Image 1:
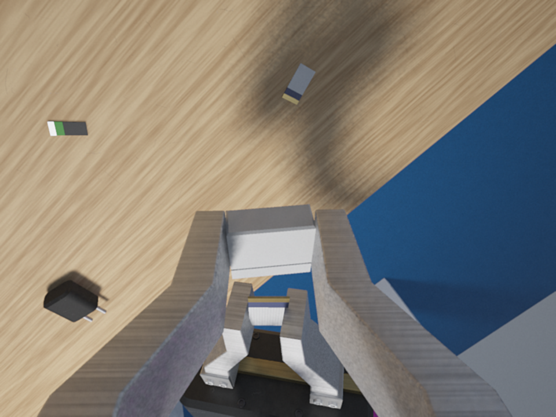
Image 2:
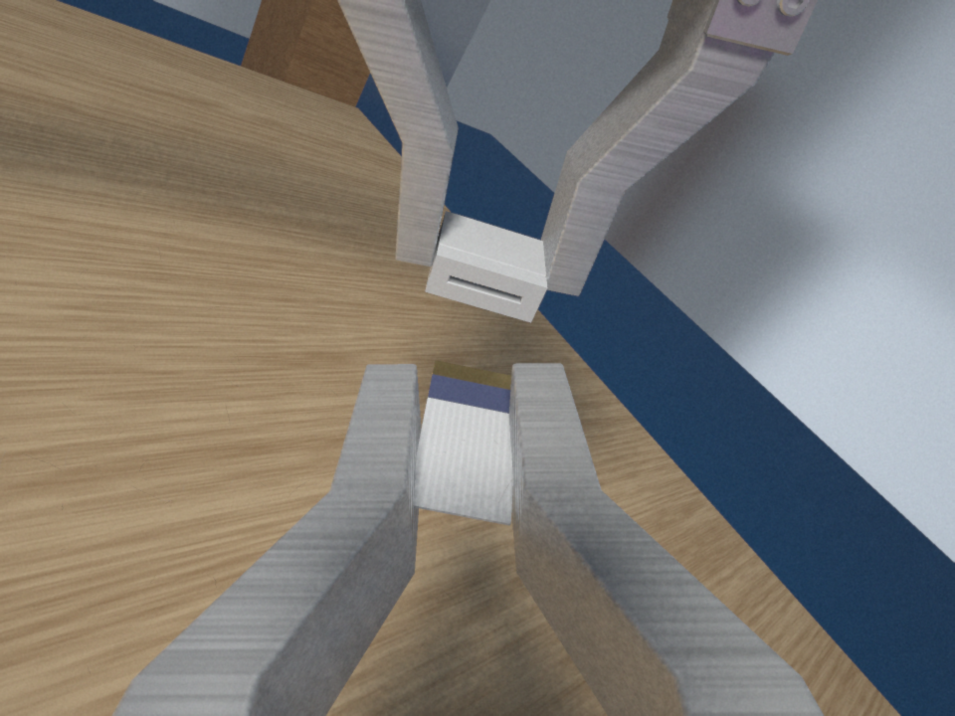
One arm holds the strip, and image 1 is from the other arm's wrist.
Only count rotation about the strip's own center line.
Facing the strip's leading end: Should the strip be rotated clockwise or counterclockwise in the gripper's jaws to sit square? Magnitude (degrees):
10 degrees clockwise
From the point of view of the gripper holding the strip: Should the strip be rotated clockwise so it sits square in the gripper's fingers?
No
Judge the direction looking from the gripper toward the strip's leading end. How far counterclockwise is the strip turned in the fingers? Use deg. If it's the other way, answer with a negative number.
-10
